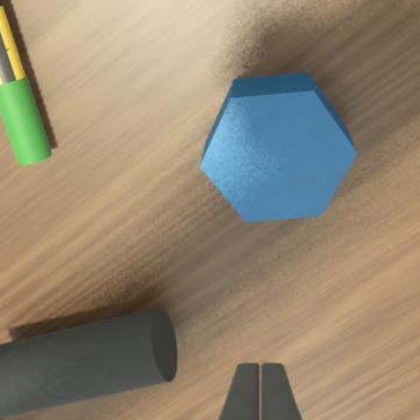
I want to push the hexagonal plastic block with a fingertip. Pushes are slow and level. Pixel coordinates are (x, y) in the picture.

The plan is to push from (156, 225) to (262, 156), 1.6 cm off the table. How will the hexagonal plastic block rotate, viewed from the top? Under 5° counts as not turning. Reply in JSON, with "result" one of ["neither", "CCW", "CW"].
{"result": "neither"}
